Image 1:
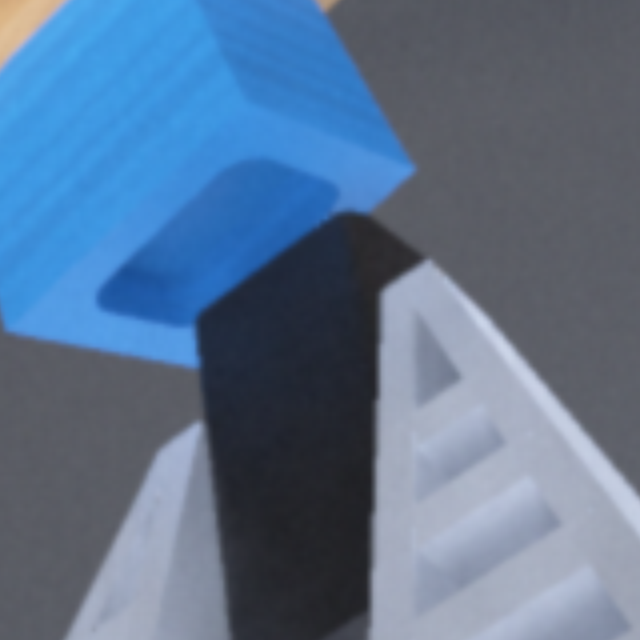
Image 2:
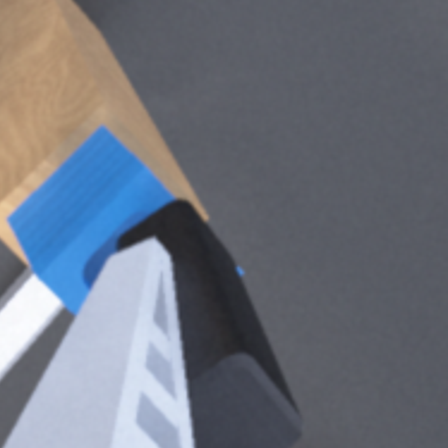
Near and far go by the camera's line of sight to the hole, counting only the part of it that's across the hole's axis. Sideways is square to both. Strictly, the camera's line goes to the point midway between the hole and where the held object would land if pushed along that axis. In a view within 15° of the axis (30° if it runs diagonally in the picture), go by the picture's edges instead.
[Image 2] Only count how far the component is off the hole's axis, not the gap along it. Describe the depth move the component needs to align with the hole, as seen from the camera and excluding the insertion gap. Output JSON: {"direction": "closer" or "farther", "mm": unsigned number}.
{"direction": "farther", "mm": 2.9}
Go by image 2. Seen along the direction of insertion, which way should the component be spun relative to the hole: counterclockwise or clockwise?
It should be spun counterclockwise.
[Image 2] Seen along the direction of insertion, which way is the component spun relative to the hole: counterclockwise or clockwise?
It's spun clockwise.
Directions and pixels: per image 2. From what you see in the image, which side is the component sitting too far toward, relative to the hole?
The right
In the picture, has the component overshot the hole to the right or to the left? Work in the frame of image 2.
It has overshot to the right.
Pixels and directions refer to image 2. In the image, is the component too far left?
No
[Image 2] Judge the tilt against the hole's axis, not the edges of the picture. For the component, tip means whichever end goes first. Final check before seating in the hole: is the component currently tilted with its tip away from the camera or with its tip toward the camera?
It is tilted with its tip 5° toward the camera.
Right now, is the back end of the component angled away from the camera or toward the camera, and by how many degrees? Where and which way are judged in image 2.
Away from the camera, 5 degrees
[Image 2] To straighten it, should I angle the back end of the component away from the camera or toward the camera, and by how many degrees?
Toward the camera, 5 degrees
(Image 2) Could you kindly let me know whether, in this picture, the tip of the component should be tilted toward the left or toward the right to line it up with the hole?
The tip should be tilted toward the left.
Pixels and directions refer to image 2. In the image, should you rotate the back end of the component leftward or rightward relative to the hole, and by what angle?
Rightward, 15°
